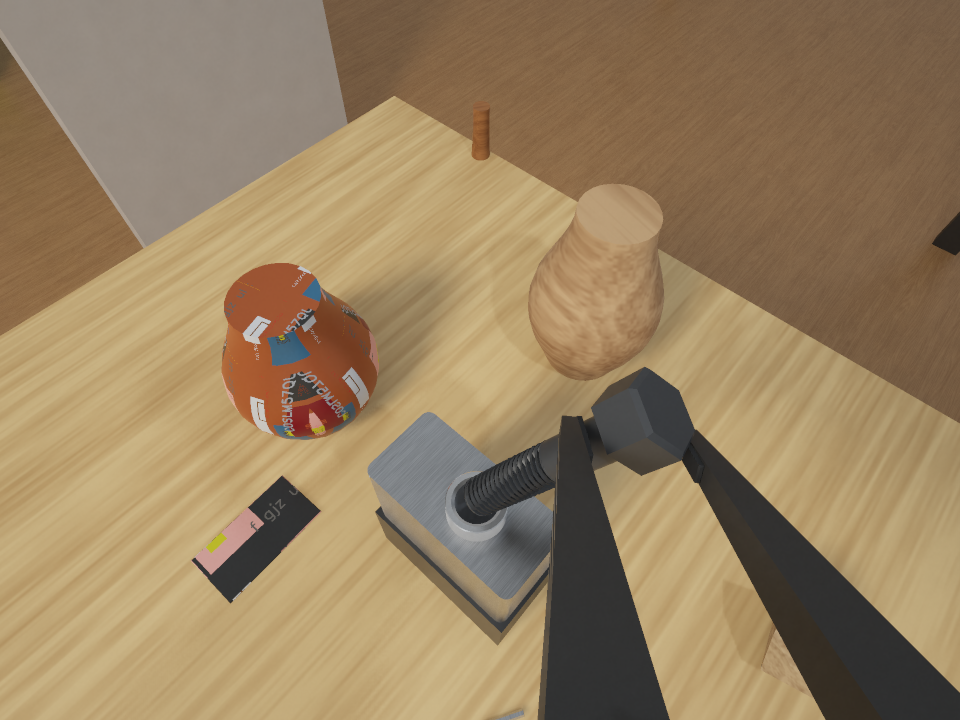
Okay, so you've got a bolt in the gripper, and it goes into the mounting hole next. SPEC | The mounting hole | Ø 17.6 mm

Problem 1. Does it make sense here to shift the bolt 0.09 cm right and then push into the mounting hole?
Not yet. That move goes the wrong way. Tilt the bolt's back end 37° left, pivoting on its lower end. Shift the bolt 0.09 cm left. Then slide it straight in.
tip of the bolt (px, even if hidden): (479, 496)
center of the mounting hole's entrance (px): (476, 500)
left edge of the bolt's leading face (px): (463, 491)
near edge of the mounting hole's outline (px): (476, 523)
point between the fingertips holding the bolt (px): (626, 428)
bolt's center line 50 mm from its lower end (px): (571, 453)
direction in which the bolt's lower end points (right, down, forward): [-0.61, 0.43, 0.67]
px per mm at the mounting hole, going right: 2.5
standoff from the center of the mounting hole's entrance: 0.54 cm
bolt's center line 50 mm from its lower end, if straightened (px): (480, 441)
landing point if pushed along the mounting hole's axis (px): (479, 501)
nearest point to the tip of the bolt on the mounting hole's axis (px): (476, 496)
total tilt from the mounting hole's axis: 37°
